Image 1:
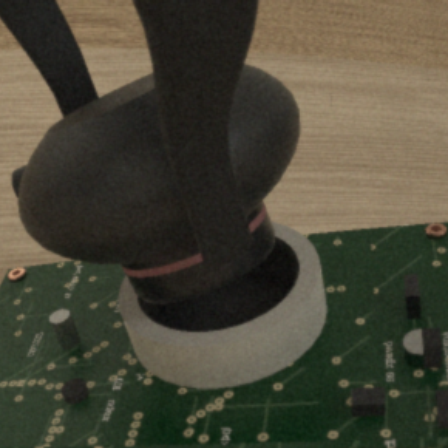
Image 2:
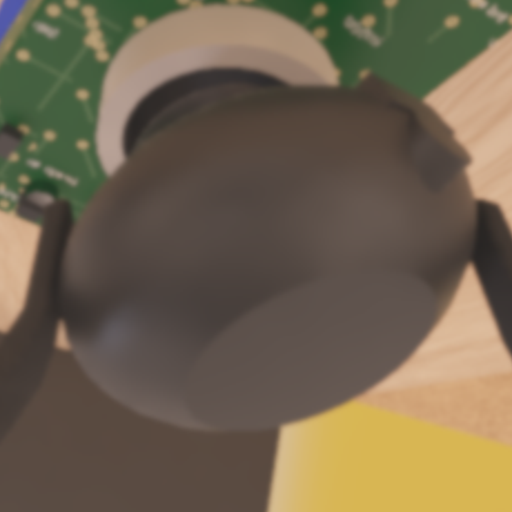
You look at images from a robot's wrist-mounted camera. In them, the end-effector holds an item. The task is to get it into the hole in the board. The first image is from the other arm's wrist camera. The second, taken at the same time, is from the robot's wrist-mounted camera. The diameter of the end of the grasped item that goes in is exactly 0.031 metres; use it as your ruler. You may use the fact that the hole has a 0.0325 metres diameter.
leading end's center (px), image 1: (206, 265)
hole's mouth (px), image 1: (217, 277)
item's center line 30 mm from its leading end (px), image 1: (142, 129)
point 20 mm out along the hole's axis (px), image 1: (193, 193)
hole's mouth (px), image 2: (221, 146)
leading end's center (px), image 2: (217, 157)
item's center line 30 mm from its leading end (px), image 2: (288, 307)
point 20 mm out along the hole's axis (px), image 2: (226, 240)
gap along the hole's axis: 4.5 mm
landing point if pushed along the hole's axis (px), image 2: (216, 138)
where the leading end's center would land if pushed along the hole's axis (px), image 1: (211, 283)
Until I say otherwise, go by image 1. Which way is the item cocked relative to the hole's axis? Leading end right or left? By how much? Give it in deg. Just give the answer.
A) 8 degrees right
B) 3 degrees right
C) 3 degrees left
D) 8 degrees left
A
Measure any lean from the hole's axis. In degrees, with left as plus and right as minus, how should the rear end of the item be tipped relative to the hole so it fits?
-8°
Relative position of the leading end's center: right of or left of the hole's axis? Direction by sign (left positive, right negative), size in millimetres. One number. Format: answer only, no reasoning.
1.5
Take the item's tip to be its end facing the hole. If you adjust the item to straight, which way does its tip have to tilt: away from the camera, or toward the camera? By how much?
Away from the camera, 14 degrees
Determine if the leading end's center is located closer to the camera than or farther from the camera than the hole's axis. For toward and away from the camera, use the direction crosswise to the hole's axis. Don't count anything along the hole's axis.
closer
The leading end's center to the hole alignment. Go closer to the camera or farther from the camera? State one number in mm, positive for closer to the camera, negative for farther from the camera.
-1.6
